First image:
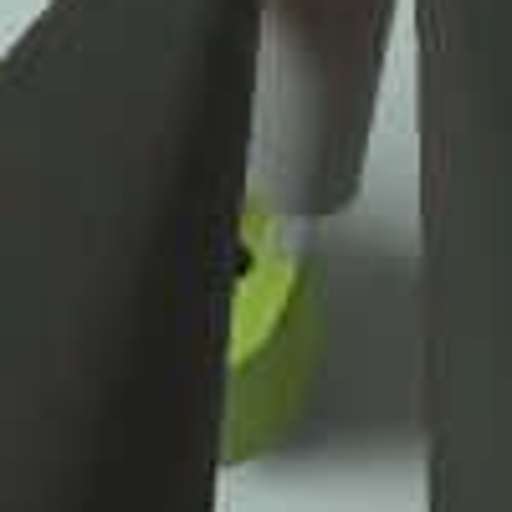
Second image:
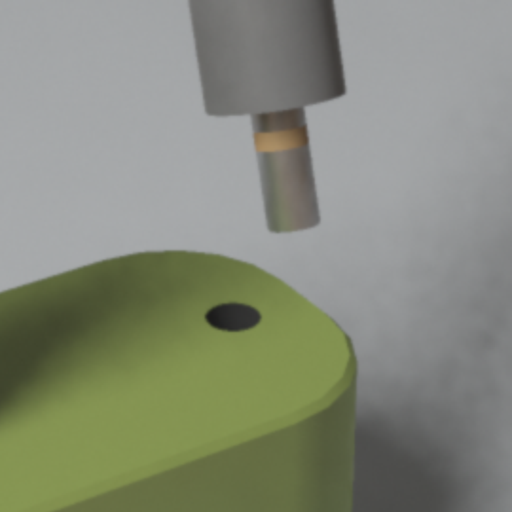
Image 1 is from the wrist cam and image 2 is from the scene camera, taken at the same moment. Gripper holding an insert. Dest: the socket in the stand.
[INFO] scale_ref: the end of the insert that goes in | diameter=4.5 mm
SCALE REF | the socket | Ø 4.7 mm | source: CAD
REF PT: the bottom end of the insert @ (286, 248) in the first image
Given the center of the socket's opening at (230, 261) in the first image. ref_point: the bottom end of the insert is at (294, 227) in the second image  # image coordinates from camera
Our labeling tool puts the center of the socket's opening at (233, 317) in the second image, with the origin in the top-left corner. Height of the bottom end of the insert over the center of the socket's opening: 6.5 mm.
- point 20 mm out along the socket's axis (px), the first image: (214, 175)
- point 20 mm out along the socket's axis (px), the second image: (233, 101)

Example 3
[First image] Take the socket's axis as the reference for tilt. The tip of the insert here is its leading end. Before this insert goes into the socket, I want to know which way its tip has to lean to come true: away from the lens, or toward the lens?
Away from the lens

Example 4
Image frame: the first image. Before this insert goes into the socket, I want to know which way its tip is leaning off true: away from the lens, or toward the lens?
Toward the lens
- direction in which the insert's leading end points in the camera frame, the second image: [0.15, 0.96, 0.25]
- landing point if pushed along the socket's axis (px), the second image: (293, 293)

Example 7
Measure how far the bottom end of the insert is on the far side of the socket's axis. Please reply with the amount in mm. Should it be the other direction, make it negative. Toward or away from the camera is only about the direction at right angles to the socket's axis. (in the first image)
-3

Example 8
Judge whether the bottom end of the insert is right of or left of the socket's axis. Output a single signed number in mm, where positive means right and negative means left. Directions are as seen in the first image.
+6
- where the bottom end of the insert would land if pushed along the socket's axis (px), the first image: (290, 274)

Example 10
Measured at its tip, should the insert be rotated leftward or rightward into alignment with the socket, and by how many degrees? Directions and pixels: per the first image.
Rightward, 12°

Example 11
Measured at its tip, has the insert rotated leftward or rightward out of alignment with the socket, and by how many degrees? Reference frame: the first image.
Leftward, 12°
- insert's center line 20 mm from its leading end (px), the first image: (311, 103)
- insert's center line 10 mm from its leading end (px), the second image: (276, 109)
